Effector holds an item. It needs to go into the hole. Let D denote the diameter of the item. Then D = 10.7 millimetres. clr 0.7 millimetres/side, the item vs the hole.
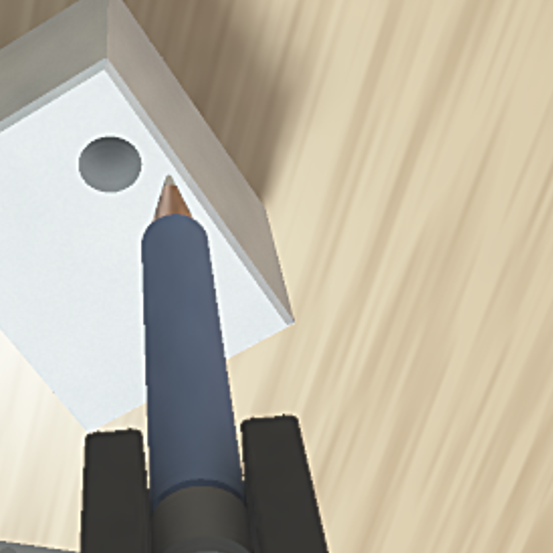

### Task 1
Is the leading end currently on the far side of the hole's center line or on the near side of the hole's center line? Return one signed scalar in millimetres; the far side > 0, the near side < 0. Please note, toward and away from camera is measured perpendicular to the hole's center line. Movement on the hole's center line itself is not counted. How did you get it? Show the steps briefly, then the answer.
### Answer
Leading end at (168, 177), hole at (110, 164)
Gap along the axis ≈ 11.5 mm
Pushed straight in, it lands at (166, 147)
Its miss has a component of 15.1 px to the near side
Scale that way ≈ 4.72 px/mm
Offset = 15.1 / 4.72 = 3.2 mm
=> -3.2
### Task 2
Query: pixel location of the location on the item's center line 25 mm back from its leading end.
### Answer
(175, 254)
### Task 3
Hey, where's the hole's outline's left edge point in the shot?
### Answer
(78, 165)
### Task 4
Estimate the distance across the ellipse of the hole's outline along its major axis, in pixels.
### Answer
64
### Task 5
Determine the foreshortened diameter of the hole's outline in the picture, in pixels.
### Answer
56
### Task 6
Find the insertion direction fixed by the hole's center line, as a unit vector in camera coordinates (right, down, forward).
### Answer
[-0.03, -0.36, 0.93]
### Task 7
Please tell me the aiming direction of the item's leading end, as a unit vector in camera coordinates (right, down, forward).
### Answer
[-0.03, -0.36, 0.93]
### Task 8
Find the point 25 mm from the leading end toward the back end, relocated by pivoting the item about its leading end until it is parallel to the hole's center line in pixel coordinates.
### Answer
(175, 254)
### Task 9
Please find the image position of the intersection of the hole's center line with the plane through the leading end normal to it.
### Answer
(109, 195)
